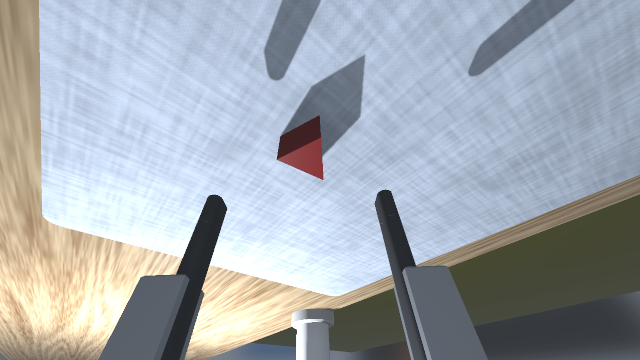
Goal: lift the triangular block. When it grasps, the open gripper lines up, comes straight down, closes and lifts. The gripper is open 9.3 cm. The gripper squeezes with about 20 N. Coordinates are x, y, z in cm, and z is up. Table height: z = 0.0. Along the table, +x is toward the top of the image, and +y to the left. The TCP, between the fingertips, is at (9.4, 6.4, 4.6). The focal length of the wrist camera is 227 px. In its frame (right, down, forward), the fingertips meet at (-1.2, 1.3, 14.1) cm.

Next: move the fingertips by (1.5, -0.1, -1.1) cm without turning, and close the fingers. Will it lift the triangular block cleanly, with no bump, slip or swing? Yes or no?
No
